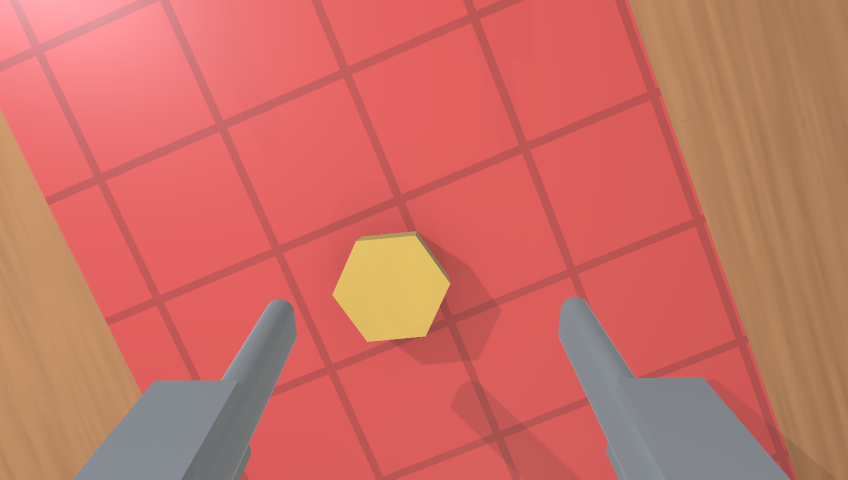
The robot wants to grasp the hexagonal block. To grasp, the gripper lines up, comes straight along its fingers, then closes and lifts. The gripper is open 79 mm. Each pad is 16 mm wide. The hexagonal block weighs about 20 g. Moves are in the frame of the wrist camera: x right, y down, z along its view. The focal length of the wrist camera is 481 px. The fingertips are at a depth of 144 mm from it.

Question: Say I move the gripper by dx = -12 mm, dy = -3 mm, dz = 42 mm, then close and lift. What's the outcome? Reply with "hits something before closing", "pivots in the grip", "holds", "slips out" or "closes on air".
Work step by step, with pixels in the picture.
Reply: Open fingertips: (294, 296) and (498, 294)
Their height above the table: 8 mm
Way in: clear.
The fingers overlap it by 12 mm from their tips.
Width at the pads: 41 mm
Once gripped, the pads press on it about 10° from head-on.
Weight: about 20 g
Center of mass: (392, 284)
The pads can hold that.
Answer: holds

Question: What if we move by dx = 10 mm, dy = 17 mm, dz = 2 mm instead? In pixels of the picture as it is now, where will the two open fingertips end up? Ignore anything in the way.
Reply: (330, 377) and (590, 376)

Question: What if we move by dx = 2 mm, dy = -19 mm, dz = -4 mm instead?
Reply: (300, 260) and (572, 258)

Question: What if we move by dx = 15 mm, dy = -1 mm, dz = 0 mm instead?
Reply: (344, 318) and (608, 317)

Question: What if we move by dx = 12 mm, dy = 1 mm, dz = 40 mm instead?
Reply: (353, 307) and (559, 306)
